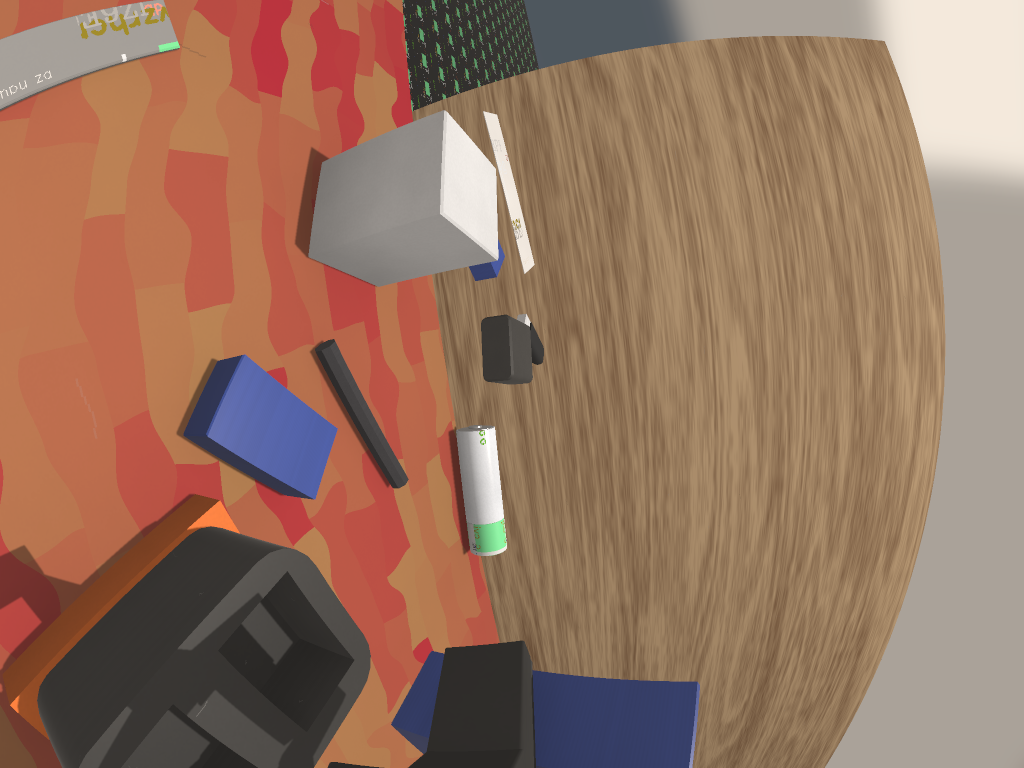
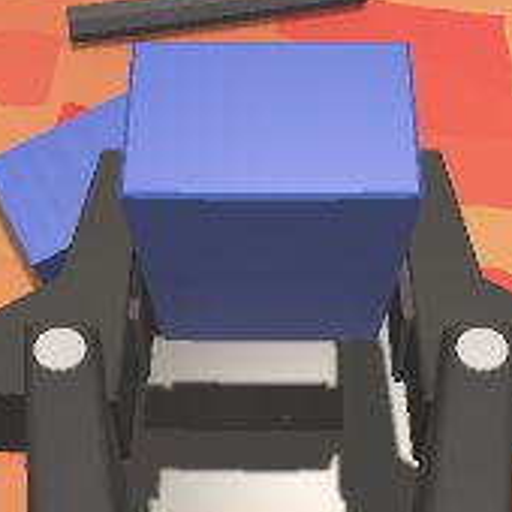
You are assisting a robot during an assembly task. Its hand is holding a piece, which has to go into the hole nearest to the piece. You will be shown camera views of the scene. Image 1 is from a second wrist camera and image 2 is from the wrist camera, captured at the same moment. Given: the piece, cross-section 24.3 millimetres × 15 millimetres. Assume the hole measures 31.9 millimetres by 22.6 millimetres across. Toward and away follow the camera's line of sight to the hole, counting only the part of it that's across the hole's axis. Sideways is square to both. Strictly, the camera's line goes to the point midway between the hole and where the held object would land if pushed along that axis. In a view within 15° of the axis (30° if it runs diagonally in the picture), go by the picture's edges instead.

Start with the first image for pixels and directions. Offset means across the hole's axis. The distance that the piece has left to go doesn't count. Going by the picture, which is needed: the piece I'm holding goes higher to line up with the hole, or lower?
higher
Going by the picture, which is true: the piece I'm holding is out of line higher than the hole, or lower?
lower
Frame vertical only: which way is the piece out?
Toward the bottom
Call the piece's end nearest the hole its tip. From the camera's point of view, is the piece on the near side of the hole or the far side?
The far side.
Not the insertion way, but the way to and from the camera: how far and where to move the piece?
4.3 mm closer to the camera
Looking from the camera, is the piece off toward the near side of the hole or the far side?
Far side
